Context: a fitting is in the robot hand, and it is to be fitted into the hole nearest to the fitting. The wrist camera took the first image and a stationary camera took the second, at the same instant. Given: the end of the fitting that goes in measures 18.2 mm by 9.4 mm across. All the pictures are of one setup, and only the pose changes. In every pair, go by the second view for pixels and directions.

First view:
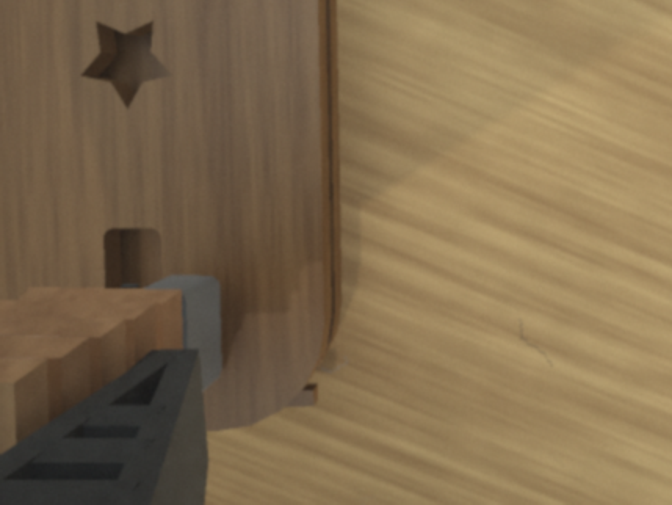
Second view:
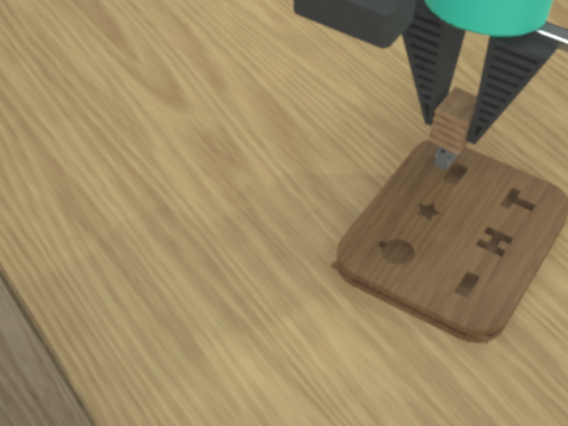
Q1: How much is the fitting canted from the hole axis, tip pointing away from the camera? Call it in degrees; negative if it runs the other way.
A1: 1
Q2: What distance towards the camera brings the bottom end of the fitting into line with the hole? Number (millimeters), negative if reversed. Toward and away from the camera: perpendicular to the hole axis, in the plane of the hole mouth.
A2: 11
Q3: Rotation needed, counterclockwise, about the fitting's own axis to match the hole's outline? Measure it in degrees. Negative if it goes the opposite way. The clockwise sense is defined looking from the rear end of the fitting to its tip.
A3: 0
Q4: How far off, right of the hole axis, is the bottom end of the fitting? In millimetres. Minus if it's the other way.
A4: -8
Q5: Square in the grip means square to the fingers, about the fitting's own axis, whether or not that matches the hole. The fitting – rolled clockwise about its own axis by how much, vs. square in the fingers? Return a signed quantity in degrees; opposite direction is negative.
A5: 0
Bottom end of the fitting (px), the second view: (445,159)
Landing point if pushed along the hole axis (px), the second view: (445,160)
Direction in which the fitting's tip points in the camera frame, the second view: [-0.10, 0.60, 0.80]

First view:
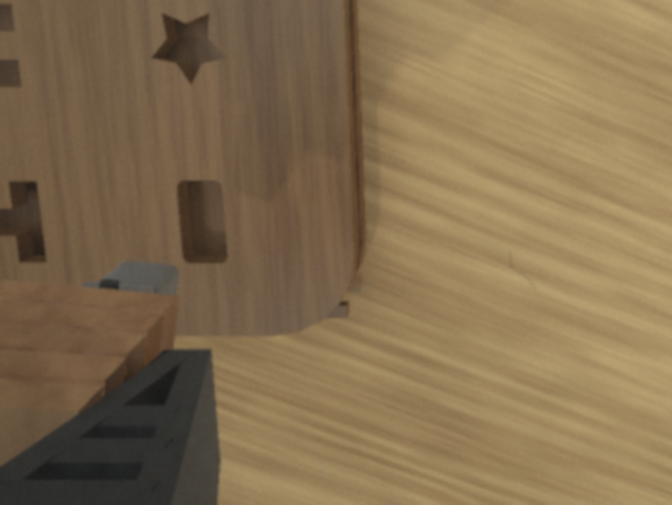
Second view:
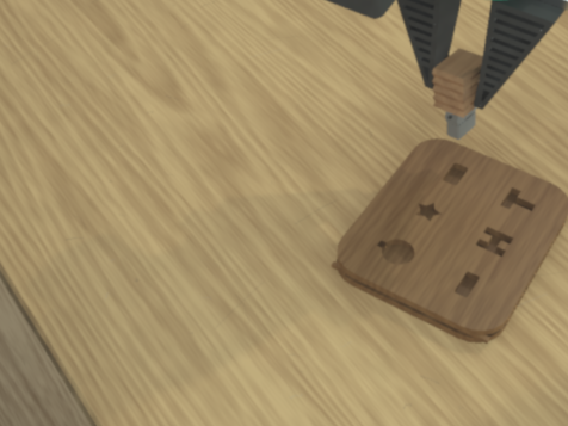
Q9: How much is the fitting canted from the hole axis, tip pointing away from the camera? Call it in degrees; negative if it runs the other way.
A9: -3
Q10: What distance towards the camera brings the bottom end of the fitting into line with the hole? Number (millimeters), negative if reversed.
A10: 8
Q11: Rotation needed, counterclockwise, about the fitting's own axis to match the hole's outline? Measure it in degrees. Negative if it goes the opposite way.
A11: 10
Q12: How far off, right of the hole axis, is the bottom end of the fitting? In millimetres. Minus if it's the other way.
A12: -2
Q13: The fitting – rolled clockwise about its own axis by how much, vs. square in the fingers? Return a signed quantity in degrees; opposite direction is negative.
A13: 10
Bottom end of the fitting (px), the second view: (461,130)
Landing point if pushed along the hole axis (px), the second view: (454,165)
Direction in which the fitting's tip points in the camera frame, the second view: [0.10, 0.68, 0.72]

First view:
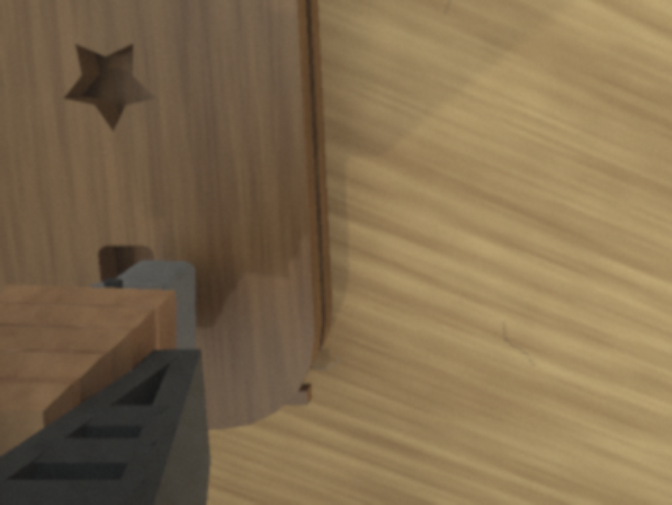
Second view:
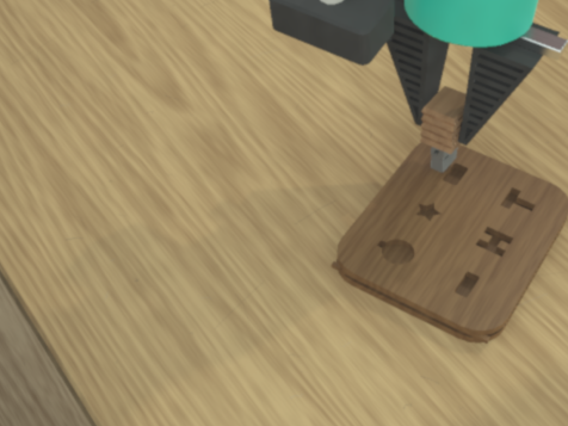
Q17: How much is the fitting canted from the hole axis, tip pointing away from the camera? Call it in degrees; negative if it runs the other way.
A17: -1
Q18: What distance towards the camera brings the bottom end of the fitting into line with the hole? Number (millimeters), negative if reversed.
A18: 3
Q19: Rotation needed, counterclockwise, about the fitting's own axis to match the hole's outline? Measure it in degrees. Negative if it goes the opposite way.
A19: 4
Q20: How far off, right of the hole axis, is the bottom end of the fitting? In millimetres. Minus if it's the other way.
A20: -9
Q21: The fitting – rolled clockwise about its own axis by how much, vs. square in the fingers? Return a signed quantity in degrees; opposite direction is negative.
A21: 4
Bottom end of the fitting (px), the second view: (443,162)
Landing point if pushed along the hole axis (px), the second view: (442,167)
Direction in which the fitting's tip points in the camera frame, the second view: [0.01, 0.65, 0.76]
